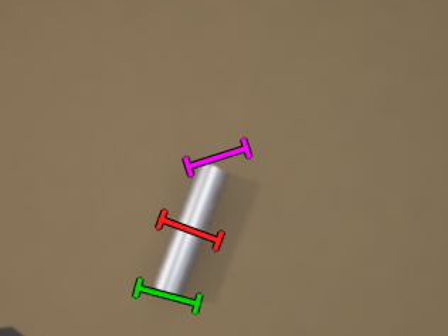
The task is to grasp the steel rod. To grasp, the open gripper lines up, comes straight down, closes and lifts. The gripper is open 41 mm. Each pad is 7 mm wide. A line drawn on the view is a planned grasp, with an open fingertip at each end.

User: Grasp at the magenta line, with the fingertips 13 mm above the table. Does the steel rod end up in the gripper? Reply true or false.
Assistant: false
